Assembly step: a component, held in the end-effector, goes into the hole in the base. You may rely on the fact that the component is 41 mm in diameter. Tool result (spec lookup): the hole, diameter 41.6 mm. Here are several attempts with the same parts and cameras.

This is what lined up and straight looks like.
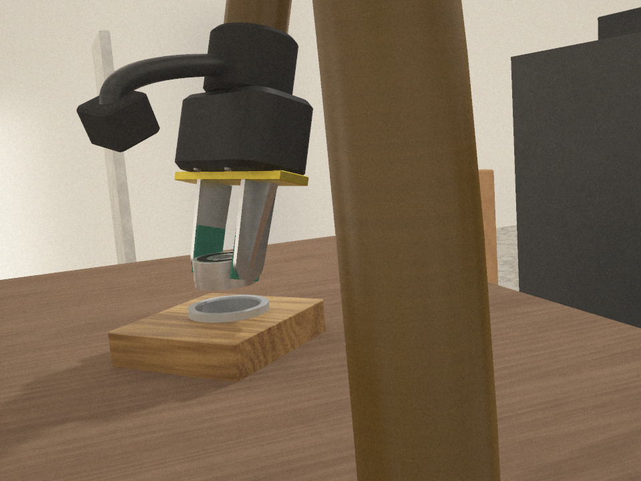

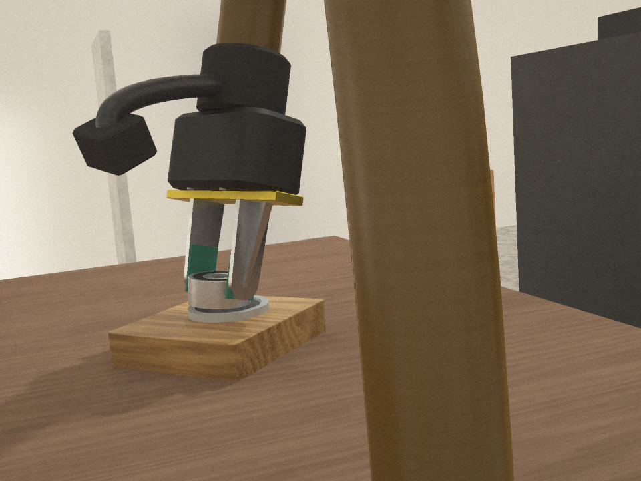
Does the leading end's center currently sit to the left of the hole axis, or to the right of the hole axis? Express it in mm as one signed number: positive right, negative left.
-5.6
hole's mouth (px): (228, 304)
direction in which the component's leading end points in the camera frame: [-0.02, 0.99, 0.13]

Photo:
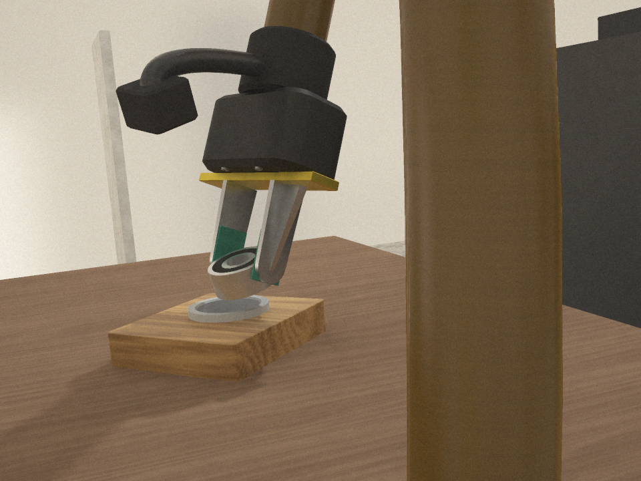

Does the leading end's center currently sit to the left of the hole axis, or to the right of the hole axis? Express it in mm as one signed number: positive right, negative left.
+13.0
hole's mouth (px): (228, 304)
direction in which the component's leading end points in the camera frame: [0.27, 0.90, 0.34]

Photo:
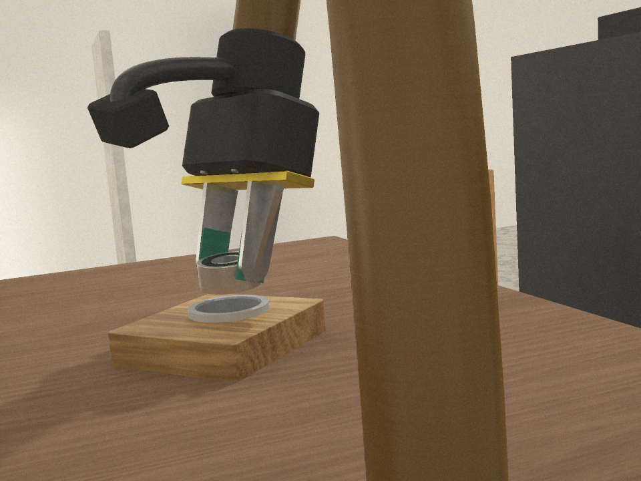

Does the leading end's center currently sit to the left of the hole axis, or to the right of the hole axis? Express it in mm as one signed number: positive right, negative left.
+3.1
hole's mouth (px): (228, 304)
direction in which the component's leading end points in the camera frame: [0.09, 0.97, 0.23]

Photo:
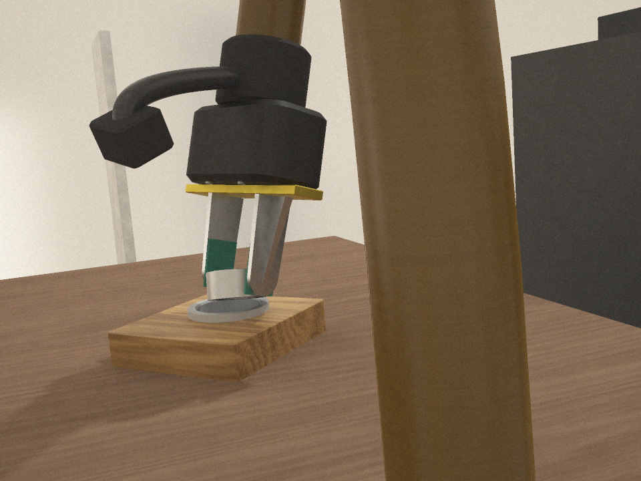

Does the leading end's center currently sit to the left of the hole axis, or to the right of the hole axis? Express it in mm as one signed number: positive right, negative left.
+7.5
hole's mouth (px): (228, 304)
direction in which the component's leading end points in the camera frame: [0.07, 0.99, -0.11]

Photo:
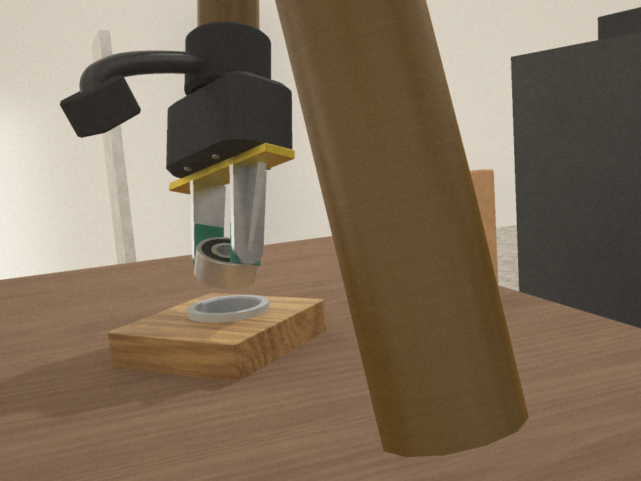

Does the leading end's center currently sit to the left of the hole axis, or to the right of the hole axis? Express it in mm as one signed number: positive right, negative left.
0.0
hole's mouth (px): (228, 304)
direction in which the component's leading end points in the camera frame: [-0.16, 0.90, 0.39]

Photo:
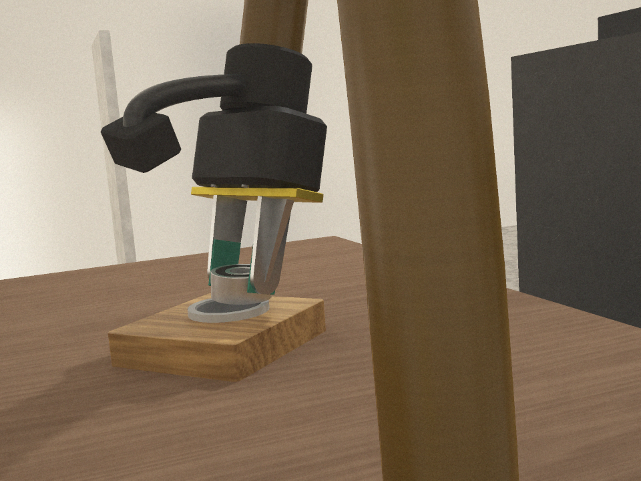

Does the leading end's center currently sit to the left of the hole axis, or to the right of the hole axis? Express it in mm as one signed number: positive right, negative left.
+9.3
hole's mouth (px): (228, 304)
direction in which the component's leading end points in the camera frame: [-0.01, 0.98, 0.19]

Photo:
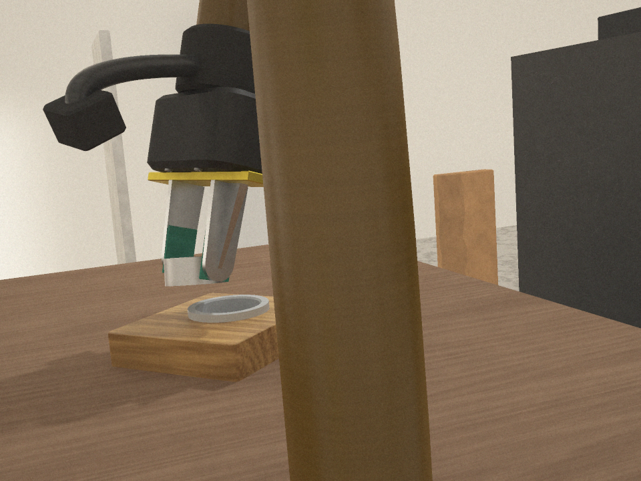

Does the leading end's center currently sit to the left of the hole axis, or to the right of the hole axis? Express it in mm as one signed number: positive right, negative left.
-19.0
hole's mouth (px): (228, 304)
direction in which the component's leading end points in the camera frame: [0.06, 1.00, -0.03]
